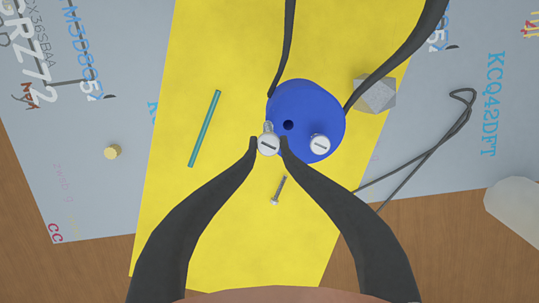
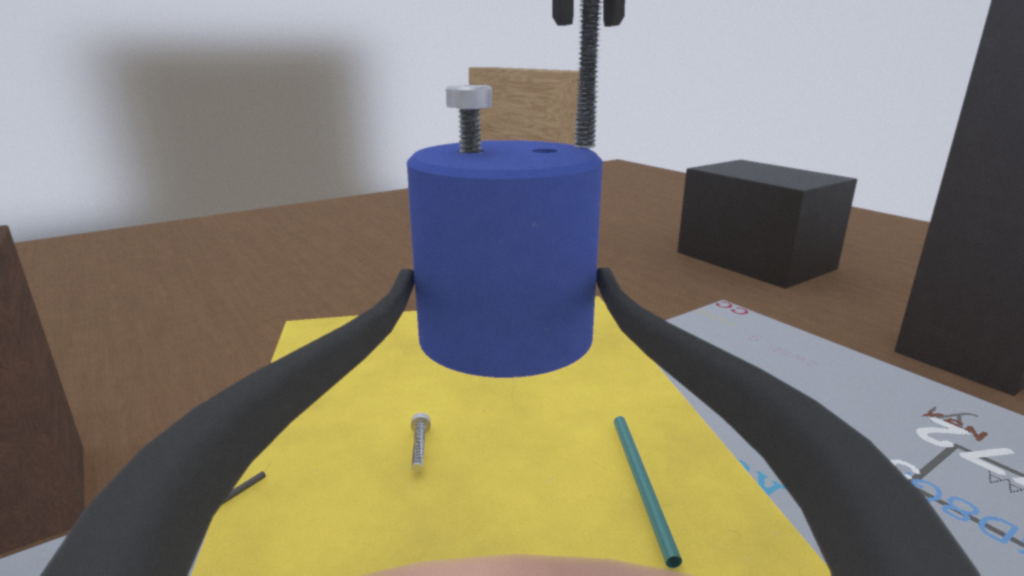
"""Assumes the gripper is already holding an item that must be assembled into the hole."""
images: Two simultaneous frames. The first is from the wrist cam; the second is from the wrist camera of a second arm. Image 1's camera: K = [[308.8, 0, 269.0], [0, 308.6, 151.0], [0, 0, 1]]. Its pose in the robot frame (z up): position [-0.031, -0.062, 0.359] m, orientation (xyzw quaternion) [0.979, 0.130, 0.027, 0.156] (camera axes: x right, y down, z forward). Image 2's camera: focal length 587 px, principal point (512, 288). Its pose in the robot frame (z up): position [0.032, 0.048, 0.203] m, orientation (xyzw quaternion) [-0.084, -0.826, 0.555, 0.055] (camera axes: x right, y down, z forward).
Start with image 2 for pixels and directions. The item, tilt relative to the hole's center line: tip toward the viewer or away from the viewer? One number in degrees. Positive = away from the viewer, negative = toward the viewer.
0

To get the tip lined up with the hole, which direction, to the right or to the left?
Left

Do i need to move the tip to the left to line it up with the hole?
Yes

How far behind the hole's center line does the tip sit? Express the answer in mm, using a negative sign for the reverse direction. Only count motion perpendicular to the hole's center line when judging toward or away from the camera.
6.5

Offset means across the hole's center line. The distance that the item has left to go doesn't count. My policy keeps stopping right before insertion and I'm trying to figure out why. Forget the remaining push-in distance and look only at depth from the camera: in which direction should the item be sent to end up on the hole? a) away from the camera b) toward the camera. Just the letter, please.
b

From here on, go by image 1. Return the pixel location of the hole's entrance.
(288, 124)

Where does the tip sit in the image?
(267, 125)

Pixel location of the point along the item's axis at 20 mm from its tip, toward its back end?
(268, 133)

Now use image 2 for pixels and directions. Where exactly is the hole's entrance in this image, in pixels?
(544, 150)

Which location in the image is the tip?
(584, 146)

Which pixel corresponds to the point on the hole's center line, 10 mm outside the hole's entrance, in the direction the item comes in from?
(545, 110)

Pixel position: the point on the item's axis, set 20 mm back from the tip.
(588, 66)

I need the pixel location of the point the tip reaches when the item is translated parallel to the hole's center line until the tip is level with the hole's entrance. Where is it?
(584, 147)

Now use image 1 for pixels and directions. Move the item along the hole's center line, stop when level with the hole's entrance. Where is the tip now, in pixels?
(267, 125)
